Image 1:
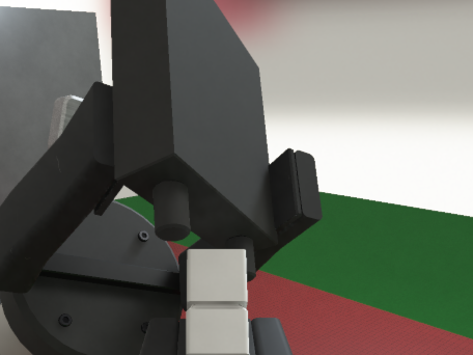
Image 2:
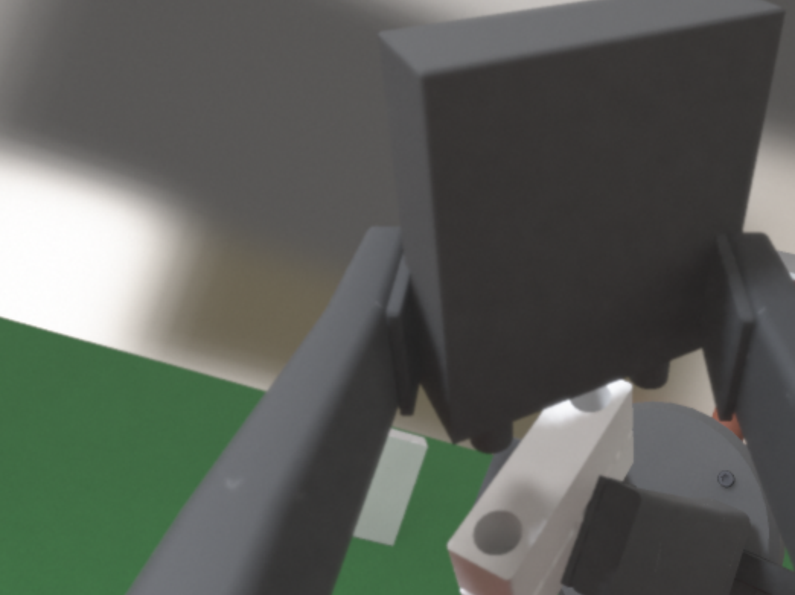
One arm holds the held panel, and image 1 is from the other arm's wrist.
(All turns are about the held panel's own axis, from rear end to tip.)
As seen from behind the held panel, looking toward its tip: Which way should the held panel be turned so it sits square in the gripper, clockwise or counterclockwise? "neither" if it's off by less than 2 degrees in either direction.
Clockwise
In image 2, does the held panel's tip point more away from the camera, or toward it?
Away
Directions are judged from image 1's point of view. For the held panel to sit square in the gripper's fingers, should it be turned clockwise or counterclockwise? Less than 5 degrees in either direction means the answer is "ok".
Counterclockwise
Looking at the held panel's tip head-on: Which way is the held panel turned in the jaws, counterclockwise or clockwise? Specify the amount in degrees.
Clockwise, 29 degrees
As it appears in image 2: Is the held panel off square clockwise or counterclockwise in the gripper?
Counterclockwise
